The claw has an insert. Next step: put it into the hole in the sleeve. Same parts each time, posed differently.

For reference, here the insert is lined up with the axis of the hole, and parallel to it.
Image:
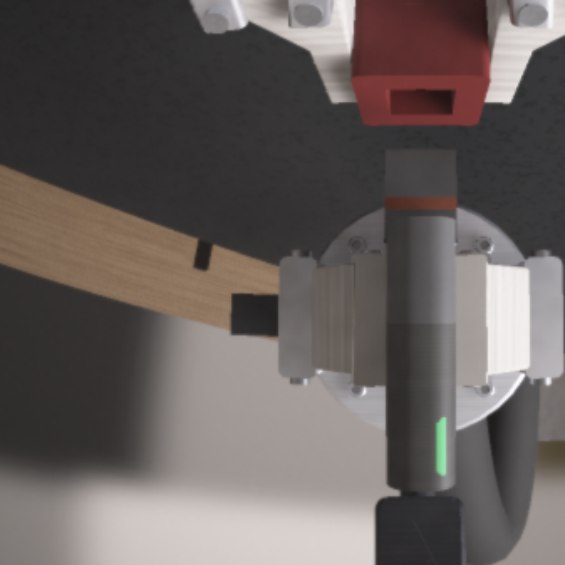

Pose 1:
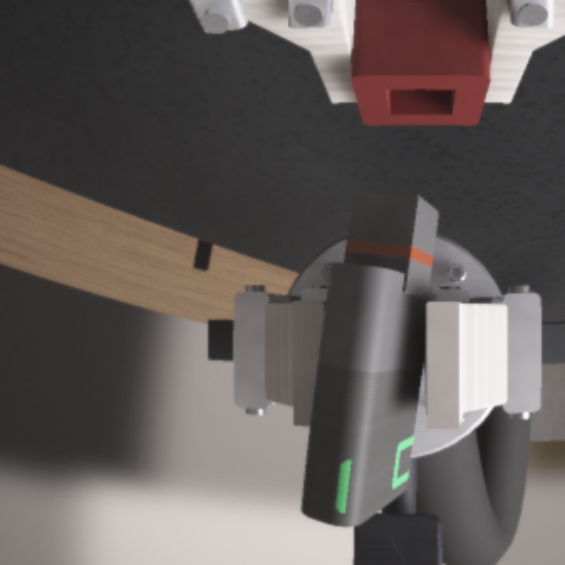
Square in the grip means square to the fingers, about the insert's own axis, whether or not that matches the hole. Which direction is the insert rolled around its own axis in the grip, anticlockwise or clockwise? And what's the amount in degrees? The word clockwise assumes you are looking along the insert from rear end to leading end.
18 degrees anticlockwise

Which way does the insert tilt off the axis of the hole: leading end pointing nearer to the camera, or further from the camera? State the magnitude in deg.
0 degrees

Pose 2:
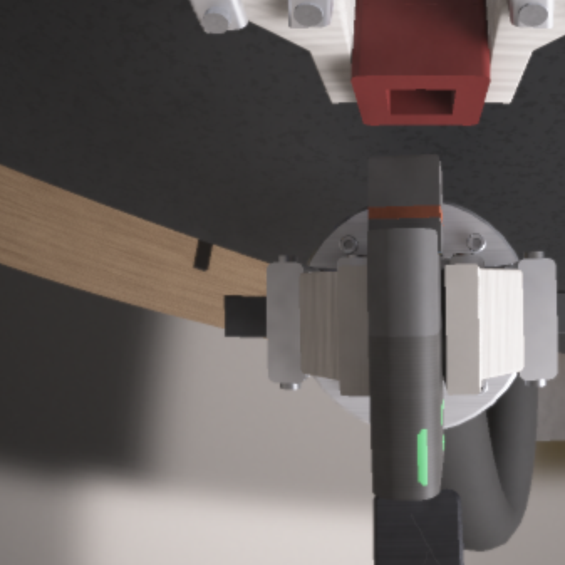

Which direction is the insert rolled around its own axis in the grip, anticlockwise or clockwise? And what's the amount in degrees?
4 degrees anticlockwise

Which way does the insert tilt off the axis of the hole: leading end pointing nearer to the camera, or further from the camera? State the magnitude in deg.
2 degrees nearer

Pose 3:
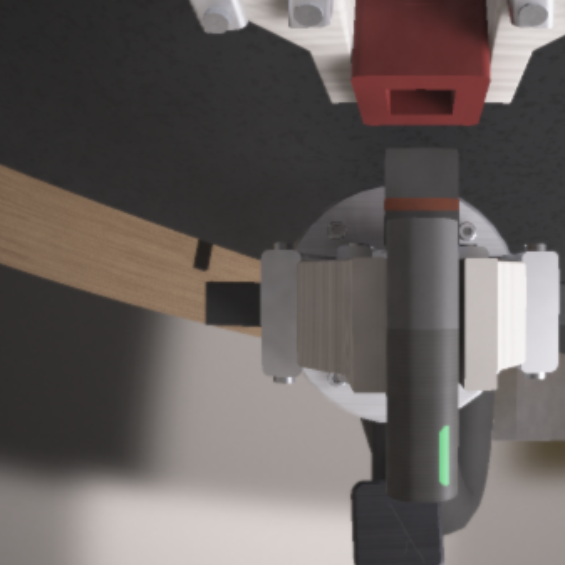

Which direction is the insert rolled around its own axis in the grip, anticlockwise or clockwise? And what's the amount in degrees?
5 degrees anticlockwise

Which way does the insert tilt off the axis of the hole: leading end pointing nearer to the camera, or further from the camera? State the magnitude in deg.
0 degrees

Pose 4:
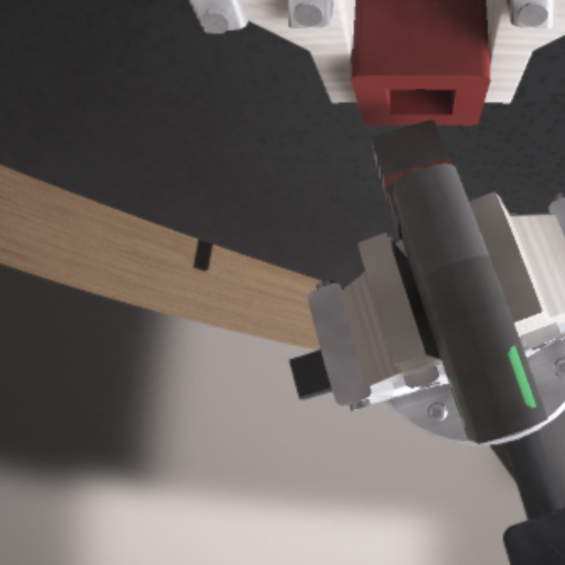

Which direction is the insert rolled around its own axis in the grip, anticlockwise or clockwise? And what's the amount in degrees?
10 degrees clockwise

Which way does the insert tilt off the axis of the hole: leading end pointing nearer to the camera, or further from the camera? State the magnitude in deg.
12 degrees further

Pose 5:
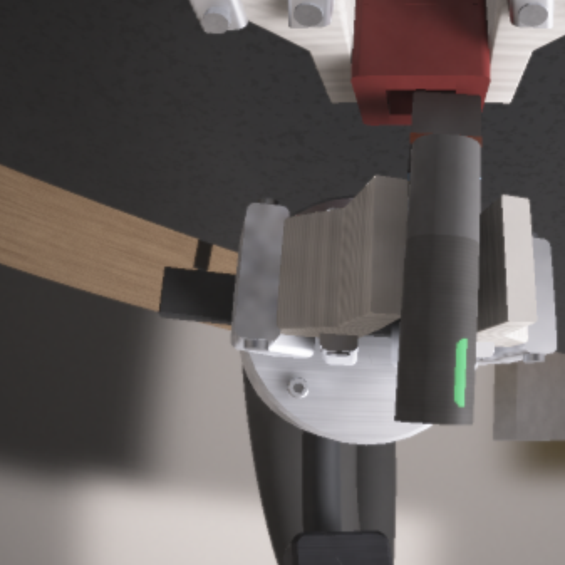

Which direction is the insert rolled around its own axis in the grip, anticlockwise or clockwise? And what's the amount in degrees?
19 degrees anticlockwise

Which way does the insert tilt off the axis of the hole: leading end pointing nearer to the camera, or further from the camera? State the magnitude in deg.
10 degrees further

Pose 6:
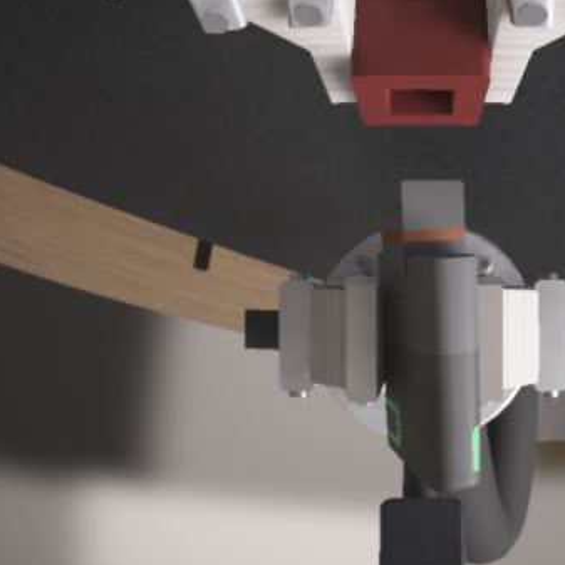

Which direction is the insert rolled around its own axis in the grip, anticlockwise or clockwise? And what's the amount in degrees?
22 degrees clockwise

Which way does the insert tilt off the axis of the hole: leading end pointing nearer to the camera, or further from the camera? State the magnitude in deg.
10 degrees nearer

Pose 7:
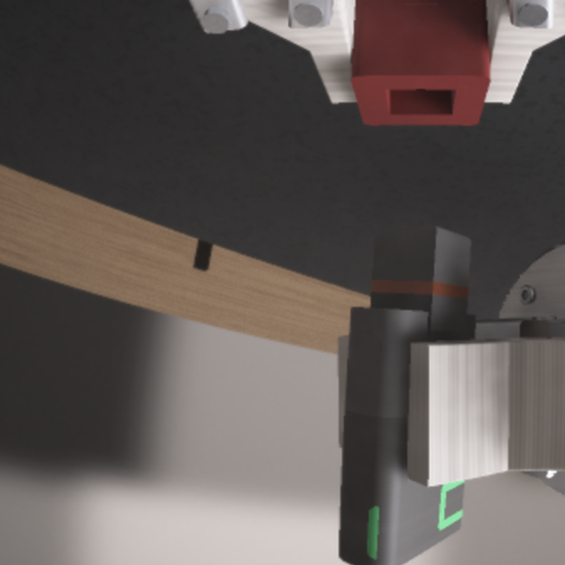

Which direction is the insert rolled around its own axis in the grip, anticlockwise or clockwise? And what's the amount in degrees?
22 degrees clockwise

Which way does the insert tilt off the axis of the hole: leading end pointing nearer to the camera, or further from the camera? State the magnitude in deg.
0 degrees
